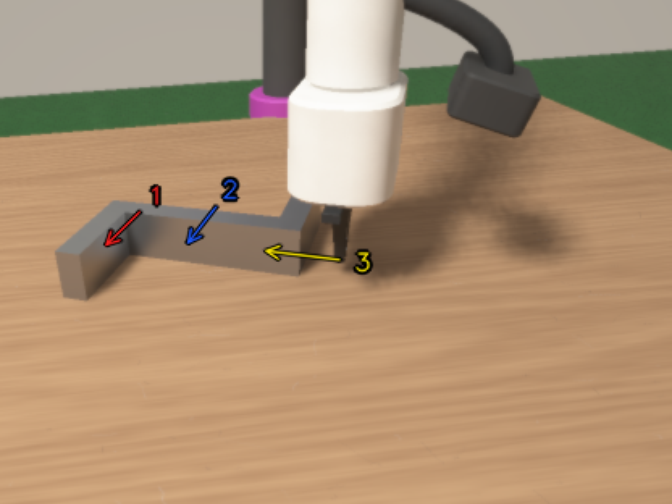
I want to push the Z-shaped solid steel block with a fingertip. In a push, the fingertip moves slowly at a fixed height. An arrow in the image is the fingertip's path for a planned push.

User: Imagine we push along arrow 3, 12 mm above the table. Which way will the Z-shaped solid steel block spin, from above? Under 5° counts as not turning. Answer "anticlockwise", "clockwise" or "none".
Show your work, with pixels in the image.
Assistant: The push goes from [339, 259] to [266, 250].
In the image, it goes mostly left.
The center of mass is at [201, 236]. Projected to the push's height, it's at [202, 243].
The push's line passes through the center of mass.
Pushing left, through the center of mass, slides it with almost no turn.
Answer: none
